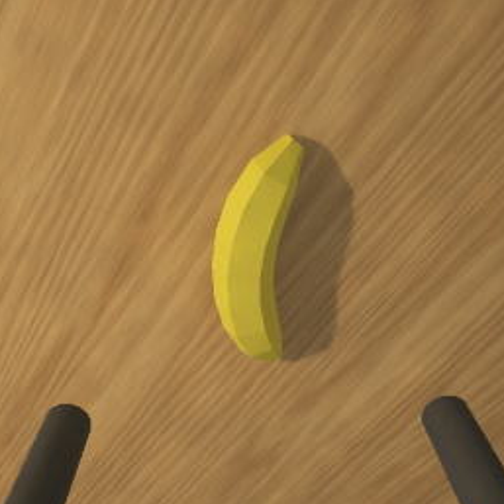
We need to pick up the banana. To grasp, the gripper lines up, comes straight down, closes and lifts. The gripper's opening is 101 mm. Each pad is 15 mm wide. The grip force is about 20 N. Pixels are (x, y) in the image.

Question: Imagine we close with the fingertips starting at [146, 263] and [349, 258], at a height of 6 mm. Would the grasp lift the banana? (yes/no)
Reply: yes
